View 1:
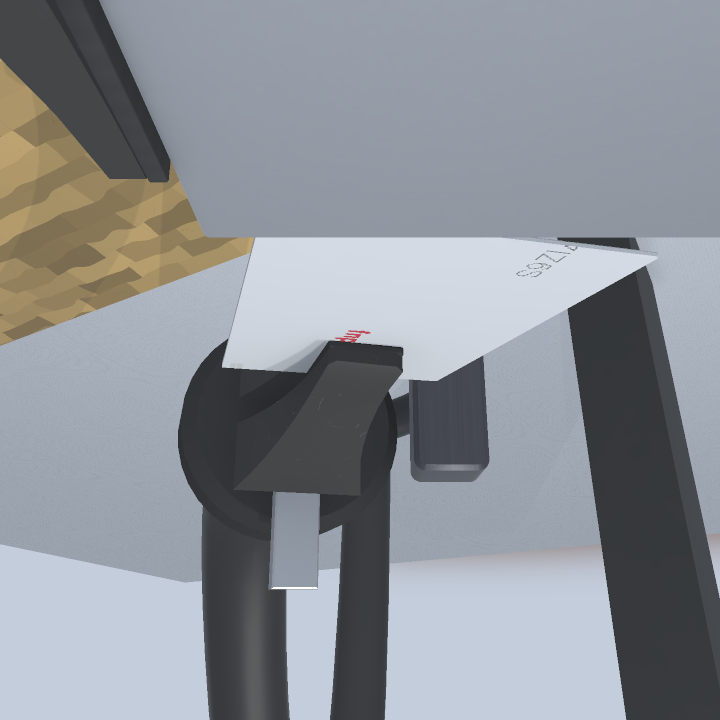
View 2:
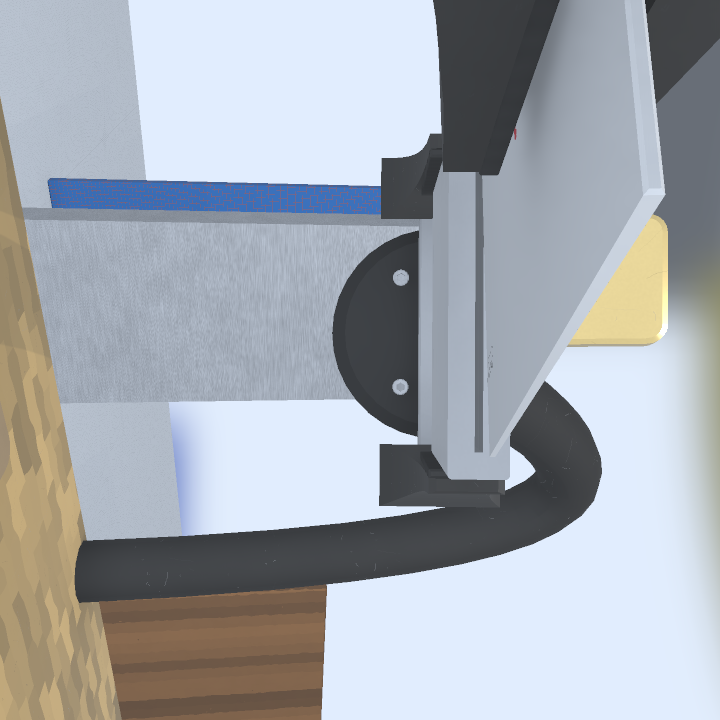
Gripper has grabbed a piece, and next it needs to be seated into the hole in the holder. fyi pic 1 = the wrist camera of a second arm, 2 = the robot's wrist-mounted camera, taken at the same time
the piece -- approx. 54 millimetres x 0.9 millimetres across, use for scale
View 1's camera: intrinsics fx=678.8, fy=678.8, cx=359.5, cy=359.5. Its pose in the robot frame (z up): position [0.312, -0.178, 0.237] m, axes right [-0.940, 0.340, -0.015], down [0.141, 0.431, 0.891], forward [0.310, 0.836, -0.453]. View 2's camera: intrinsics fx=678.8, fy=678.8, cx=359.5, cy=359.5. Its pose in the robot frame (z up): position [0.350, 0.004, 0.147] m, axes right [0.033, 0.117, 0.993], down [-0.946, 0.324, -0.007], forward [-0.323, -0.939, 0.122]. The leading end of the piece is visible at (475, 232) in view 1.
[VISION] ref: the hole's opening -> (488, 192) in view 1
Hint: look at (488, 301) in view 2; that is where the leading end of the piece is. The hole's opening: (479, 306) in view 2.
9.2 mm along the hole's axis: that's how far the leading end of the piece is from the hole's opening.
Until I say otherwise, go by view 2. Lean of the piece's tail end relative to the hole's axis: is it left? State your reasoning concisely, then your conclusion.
Tip at (488, 301)
50 mm back along its center line: (523, 132)
If it were straight, that would be at (567, 249)
The difference has a component of 38.9 px left
At about 9.91 px/mm, that's 38.9 / 9.91 = 3.9 mm
Its tail end leans asin(3.9 / 50) = 4° that way, so its tip points right
=> Yes
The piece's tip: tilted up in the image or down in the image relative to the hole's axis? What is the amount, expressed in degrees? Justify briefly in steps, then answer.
Tip at (488, 301)
50 mm back along its center line: (523, 132)
If it were straight, that would be at (567, 249)
The difference has a component of 121.7 px up in the image
At about 9.79 px/mm, that's 121.7 / 9.79 = 12.4 mm
Its tail end leans asin(12.4 / 50) = 14° that way, so its tip points down in the image
=> Down, 14 degrees
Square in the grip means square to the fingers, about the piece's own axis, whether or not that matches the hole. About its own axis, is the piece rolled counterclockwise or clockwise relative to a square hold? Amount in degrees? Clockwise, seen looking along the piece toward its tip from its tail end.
Clockwise, 1 degree
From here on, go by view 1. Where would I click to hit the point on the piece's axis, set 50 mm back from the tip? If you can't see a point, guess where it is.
(371, 334)
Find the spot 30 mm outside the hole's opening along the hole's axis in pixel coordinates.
(453, 297)
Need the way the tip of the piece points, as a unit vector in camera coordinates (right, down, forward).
[0.25, -0.23, -0.94]
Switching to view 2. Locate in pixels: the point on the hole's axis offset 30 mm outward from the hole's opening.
(509, 286)
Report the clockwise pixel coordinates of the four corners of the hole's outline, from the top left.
(475, 165), (484, 165), (483, 448), (474, 448)
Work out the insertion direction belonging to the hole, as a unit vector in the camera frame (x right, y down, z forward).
[0.03, 0.02, 1.00]
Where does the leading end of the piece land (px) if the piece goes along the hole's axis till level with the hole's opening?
(480, 306)
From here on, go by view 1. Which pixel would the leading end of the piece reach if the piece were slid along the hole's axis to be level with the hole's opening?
(488, 193)
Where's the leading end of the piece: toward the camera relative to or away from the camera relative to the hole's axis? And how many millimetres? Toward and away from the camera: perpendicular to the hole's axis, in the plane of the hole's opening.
Toward, 0.2 mm
